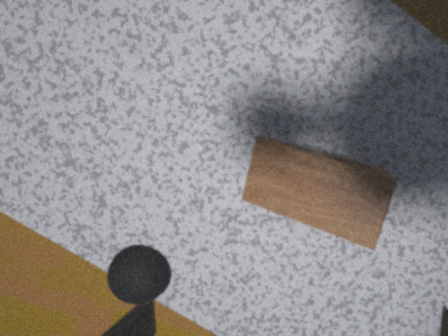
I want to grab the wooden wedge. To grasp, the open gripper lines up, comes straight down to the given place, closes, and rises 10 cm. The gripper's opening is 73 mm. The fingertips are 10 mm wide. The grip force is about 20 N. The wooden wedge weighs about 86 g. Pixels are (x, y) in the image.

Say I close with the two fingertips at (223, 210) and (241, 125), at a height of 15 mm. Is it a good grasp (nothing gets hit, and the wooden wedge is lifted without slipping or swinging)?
No
